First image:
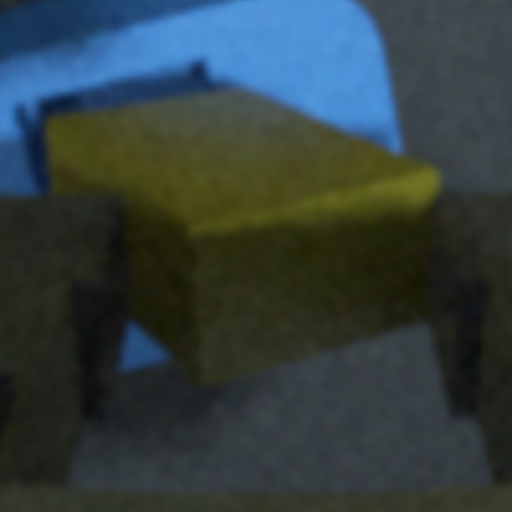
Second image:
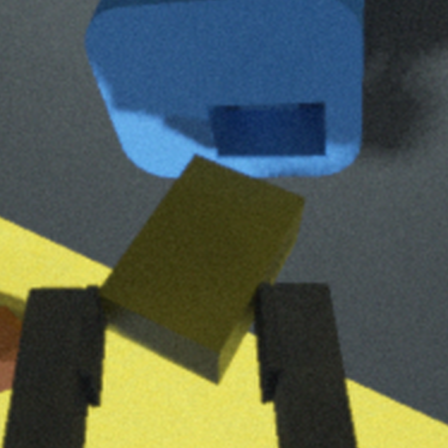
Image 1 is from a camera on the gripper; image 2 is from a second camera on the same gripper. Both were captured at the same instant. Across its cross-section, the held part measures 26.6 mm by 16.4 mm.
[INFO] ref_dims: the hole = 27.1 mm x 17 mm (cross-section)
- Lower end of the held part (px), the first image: (152, 165)
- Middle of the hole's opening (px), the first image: (123, 139)
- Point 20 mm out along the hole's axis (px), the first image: (134, 194)
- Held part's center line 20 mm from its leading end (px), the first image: (227, 215)
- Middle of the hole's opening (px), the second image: (267, 132)
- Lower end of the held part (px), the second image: (246, 197)
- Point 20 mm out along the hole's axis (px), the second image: (258, 196)
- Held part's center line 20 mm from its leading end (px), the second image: (205, 264)
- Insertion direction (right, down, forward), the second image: [0.16, -0.80, 0.58]
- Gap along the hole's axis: 0.0184 m
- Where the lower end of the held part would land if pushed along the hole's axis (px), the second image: (255, 140)
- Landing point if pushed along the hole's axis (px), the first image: (141, 117)
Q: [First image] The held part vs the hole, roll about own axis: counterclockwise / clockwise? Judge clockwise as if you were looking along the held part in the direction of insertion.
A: Clockwise
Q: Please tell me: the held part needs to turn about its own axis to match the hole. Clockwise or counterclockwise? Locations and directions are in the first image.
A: Counterclockwise
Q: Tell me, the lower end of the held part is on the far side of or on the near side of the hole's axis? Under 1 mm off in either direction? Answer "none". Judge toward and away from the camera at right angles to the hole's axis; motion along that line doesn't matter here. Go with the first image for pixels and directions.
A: Near side
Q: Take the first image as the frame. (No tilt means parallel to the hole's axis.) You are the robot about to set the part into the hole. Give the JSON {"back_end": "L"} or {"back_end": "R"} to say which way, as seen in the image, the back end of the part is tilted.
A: {"back_end": "R"}
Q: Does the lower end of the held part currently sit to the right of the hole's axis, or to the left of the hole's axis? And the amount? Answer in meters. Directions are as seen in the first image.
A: 0.0030 m right
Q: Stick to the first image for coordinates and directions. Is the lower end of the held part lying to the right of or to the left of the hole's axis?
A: Right
